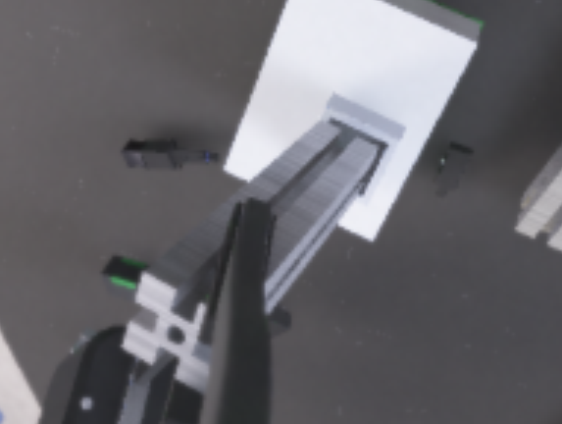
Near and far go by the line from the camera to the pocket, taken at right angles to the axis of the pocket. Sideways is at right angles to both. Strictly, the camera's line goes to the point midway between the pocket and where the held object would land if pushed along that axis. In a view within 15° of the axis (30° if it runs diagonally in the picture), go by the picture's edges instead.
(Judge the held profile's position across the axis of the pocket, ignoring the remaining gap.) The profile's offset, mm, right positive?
-1.9 mm

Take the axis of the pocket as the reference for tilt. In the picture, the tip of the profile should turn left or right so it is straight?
left
